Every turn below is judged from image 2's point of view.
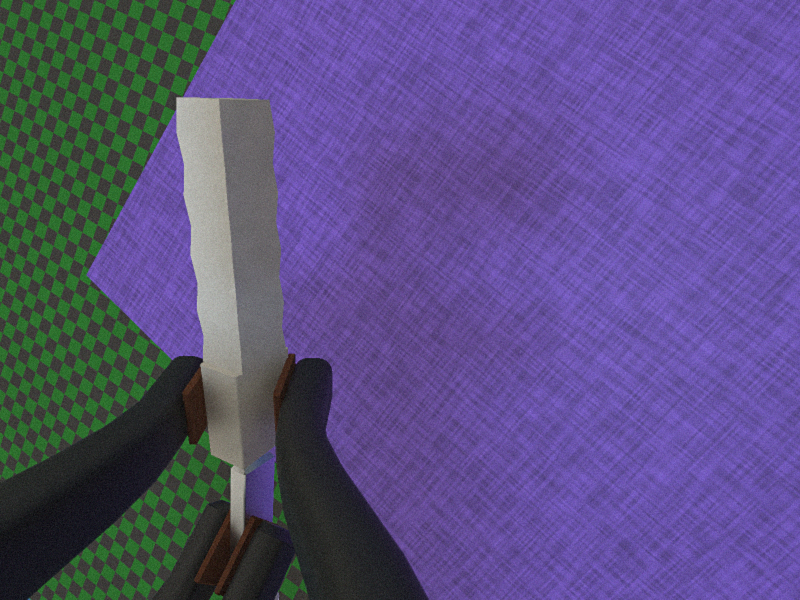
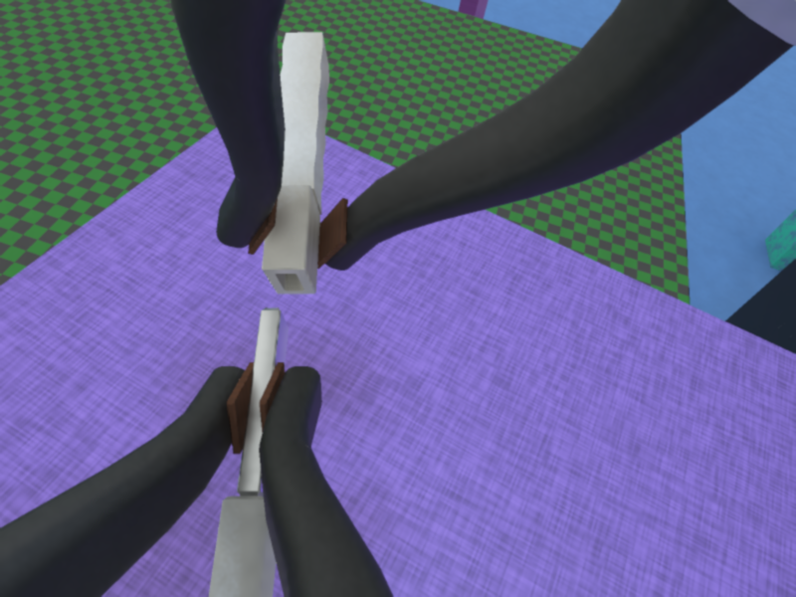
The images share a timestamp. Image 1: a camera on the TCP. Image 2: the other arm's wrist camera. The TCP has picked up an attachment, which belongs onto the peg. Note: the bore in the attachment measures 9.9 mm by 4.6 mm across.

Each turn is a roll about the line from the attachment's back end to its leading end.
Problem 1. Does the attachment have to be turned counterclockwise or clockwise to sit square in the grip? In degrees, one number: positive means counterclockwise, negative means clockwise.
-30.8
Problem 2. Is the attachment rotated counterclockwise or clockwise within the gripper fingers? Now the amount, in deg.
Counterclockwise, 30.8 deg
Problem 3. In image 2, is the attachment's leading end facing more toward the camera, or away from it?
Toward
